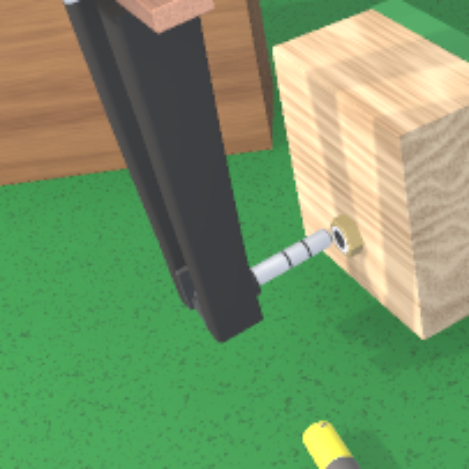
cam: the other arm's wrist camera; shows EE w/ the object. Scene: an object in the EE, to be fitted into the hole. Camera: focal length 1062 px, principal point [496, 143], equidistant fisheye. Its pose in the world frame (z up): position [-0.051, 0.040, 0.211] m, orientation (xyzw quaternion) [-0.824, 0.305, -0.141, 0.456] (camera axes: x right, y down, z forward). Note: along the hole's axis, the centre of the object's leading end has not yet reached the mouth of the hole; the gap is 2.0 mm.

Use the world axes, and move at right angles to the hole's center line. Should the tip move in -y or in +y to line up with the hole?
-y
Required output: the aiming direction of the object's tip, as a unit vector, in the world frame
[1.00, 0.02, 0.05]
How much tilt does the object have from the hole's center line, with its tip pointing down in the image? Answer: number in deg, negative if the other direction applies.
-3
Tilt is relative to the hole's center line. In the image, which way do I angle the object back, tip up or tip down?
Tip down
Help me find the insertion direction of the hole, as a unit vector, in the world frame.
[1.00, 0.00, 0.00]
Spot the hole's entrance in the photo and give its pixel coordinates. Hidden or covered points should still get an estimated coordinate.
[339, 239]
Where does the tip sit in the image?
[328, 236]
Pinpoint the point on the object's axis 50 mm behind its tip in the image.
[198, 308]
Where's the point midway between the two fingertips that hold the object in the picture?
[220, 308]
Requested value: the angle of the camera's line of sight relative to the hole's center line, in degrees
69°
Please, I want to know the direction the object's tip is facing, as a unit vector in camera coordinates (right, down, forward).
[0.76, -0.43, 0.49]
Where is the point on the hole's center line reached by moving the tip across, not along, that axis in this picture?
[334, 242]
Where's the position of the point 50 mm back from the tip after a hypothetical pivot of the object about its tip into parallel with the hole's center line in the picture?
[195, 301]
